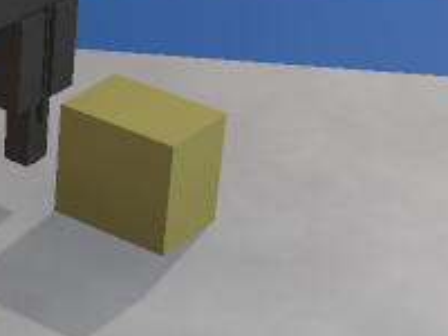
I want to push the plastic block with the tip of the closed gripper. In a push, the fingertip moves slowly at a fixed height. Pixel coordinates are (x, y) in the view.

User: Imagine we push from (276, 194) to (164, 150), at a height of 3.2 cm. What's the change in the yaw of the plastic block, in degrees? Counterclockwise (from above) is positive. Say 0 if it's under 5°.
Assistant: 0
